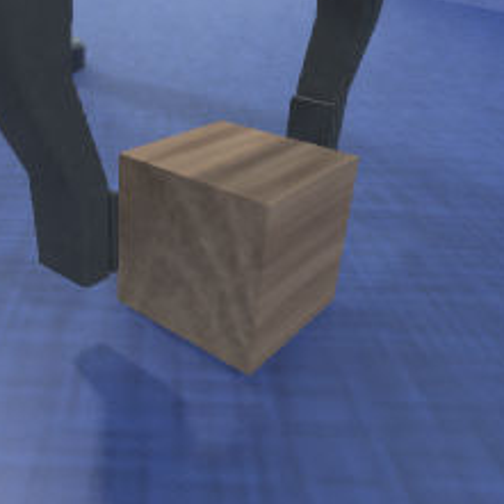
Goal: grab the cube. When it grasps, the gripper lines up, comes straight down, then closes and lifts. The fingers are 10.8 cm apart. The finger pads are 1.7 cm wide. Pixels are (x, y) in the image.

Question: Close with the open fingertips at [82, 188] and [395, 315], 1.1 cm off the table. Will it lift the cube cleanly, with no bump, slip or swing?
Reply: Yes
